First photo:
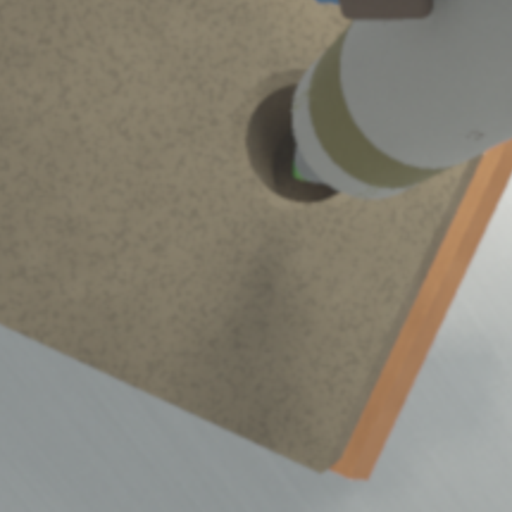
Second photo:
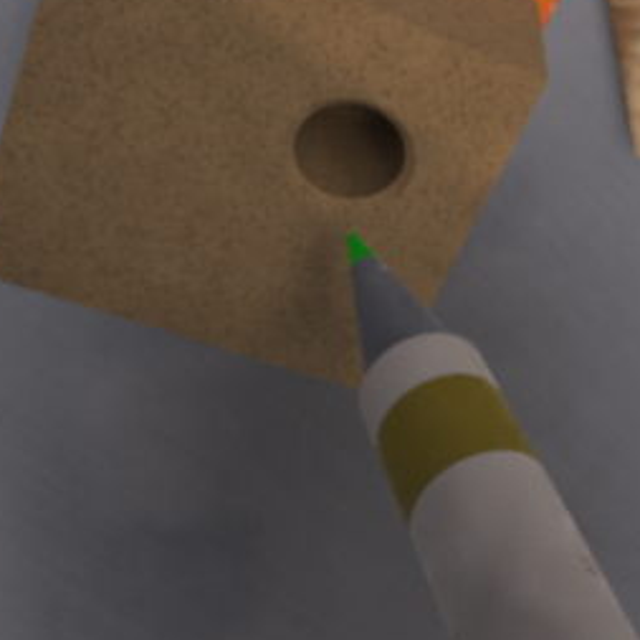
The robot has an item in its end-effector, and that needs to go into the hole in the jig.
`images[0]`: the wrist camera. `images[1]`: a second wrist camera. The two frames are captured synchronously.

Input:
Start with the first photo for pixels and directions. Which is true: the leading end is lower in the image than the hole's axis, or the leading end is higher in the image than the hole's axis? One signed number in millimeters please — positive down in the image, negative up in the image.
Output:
7

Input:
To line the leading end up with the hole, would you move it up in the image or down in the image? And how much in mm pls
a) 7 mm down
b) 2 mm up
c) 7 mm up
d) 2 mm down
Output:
c

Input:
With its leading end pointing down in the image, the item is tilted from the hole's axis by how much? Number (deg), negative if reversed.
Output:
0

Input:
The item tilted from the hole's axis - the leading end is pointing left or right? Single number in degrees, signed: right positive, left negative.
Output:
-18
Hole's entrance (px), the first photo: (303, 141)
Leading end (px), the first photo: (299, 172)
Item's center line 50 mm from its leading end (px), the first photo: (385, 109)
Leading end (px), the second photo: (351, 237)
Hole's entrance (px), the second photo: (348, 157)
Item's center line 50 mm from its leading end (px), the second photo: (442, 426)
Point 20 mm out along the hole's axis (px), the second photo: (338, 220)
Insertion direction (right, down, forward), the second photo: [-0.10, -0.53, 0.84]
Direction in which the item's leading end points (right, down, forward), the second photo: [-0.40, -0.48, 0.78]
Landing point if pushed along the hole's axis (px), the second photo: (358, 192)
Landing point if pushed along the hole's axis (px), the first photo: (310, 186)

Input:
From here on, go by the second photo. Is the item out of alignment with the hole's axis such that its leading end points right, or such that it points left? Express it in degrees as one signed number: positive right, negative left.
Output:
-18

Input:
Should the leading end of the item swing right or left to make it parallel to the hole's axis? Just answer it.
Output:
Right

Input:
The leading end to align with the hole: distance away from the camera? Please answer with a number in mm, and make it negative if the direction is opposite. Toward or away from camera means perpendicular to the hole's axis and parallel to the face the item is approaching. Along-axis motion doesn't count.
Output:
-7

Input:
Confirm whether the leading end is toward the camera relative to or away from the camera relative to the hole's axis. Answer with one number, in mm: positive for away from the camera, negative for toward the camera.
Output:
7
